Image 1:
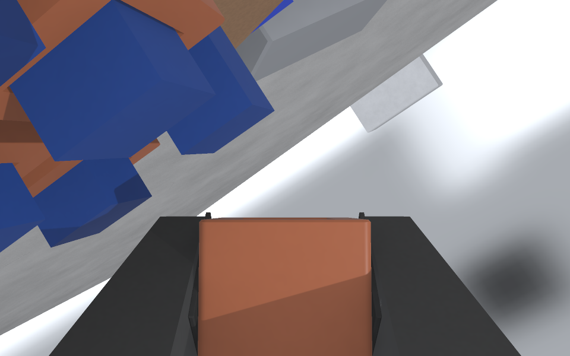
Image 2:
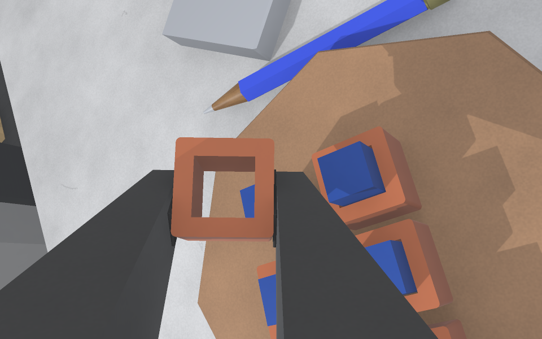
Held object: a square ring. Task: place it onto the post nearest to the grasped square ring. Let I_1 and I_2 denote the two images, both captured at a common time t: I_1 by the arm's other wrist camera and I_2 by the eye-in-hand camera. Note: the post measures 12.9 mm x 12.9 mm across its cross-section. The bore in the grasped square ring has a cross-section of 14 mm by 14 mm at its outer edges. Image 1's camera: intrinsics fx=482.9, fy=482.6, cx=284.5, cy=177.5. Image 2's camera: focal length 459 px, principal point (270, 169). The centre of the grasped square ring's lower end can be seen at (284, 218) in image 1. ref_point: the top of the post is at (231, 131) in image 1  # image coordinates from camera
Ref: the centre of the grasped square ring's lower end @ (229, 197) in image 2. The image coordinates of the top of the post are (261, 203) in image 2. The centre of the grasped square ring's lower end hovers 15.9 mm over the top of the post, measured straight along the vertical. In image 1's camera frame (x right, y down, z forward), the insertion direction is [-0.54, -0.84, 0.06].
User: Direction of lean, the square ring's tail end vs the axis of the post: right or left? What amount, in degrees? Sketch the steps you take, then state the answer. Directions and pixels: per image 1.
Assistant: Leading end at (284, 218)
10 mm back along its center line: (284, 284)
If it were straight, that would be at (320, 274)
The difference has a component of 35.3 px left
At about 6.59 px/mm, that's 35.3 / 6.59 = 5.4 mm
Its tail end leans asin(5.4 / 10) = 33° that way, so its leading end points right
Answer: Left, 33°
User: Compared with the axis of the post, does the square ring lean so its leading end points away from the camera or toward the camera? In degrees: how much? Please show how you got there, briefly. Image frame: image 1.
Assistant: If it were straight, the square ring would be seen about 90° from end-on
It's seen about 91° from end-on
Its tail end leans 91 - 90 = 1° away from the camera, so its leading end points toward the camera
Answer: Toward, 1°
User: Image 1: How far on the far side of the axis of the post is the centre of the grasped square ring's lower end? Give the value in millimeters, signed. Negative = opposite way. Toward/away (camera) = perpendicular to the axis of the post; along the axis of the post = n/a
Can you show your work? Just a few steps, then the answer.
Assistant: Image 1: leading end at (284, 218), post at (231, 131)
Image 2: leading end at (229, 197), post at (261, 203)
Let g be the gap along the axis, d the offset away from image 1's camera, and s the offset to the right in image 1
s ≈ -0.2 mm
In image 1 it looks 15.6 mm out along the axis: 0.98 g + 0.2 d = 15.6
In image 2 it looks 0.1 mm across the axis (down is positive): -0.98 d + 0.22 s = 0.1
Solving: g = 15.9 mm, d = -0.1 mm
Answer: -0.1
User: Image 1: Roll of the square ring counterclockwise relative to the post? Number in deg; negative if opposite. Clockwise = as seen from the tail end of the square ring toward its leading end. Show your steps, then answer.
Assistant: Across its leading end, its midline runs from (211, 218) to (358, 218)
Matched to the post, that would run from (216, 218) to (359, 218)
So it's rolled about 15° clockwise
Answer: -15
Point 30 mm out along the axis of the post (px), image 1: (335, 296)
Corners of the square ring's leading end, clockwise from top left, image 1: (197, 219), (220, 217), (349, 217), (372, 219)
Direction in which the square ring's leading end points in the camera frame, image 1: [0.00, -1.00, 0.07]
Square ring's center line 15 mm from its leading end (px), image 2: (224, 188)
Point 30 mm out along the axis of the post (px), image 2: (193, 189)
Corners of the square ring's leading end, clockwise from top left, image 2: (188, 155), (272, 156), (272, 241), (184, 240)
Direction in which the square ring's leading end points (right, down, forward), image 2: [-0.02, 0.20, 0.98]
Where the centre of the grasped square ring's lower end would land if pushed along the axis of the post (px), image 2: (262, 204)
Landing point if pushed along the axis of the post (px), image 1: (230, 131)
